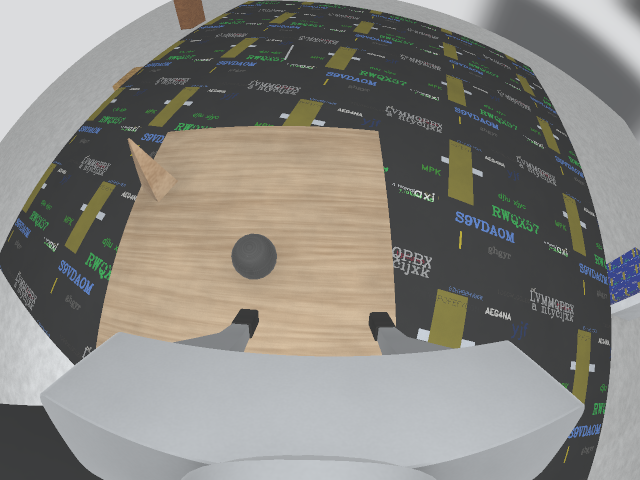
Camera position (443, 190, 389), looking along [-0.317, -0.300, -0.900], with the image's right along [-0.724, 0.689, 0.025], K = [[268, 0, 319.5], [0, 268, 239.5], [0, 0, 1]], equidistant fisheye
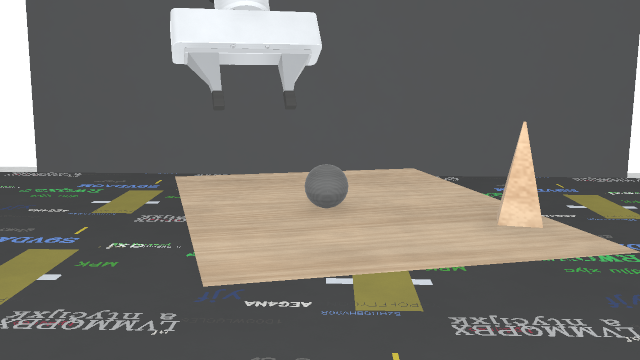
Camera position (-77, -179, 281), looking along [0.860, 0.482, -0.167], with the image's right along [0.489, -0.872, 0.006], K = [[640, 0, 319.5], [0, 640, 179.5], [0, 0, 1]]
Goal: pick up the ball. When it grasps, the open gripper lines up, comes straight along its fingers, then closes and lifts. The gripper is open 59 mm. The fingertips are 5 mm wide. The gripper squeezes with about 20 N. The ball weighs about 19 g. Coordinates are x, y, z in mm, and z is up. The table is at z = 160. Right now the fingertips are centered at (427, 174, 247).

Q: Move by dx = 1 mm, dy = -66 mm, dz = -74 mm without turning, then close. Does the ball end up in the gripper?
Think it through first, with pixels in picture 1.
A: Open fingertips: (226, 274) and (293, 277)
Their height above the table: 13 mm
Way in: clear.
The fingers overlap it by 10 mm from their tips.
They only catch its edge, so the first finger pushes it aside.
Answer: No

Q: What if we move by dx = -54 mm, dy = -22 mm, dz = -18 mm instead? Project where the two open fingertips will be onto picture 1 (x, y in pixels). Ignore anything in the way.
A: (306, 241) and (392, 243)

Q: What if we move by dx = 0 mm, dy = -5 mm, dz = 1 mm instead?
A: (253, 309) and (363, 312)

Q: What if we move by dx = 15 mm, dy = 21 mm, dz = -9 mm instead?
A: (266, 364) and (373, 365)

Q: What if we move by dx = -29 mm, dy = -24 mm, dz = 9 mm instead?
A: (268, 245) and (375, 248)

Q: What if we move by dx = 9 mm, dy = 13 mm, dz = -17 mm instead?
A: (267, 347) and (368, 348)

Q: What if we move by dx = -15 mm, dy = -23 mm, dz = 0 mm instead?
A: (253, 268) and (357, 271)

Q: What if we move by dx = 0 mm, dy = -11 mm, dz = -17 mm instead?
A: (252, 307) and (349, 310)

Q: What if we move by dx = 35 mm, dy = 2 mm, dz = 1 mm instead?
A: (212, 359) and (323, 367)
